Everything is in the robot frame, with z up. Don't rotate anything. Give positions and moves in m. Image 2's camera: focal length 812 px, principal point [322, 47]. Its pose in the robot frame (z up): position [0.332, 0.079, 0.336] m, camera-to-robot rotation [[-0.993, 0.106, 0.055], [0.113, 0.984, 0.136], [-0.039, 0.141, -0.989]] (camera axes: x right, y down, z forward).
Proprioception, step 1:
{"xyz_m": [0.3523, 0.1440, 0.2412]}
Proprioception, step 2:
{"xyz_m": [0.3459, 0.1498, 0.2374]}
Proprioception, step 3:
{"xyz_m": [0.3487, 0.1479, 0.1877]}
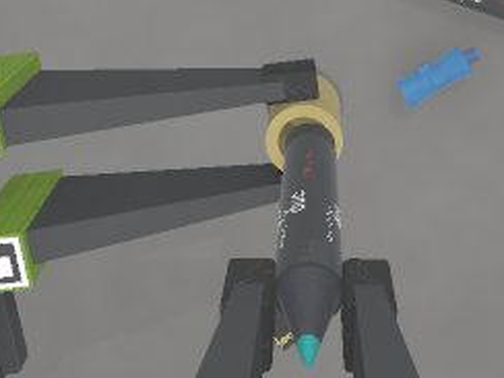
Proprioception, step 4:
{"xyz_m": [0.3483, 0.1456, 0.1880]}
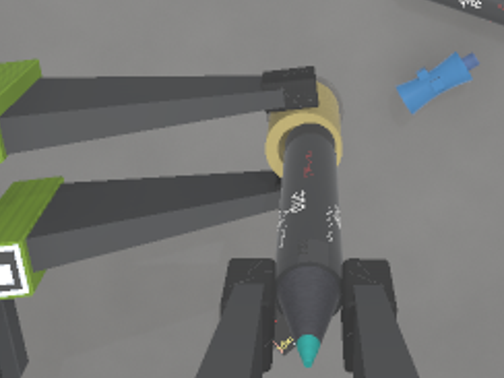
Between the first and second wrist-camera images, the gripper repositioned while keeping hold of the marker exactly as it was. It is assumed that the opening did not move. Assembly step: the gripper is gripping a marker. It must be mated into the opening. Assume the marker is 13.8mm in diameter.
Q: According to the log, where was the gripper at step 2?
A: [0.3459, 0.1498, 0.2374]
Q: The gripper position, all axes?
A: [0.3483, 0.1456, 0.1880]
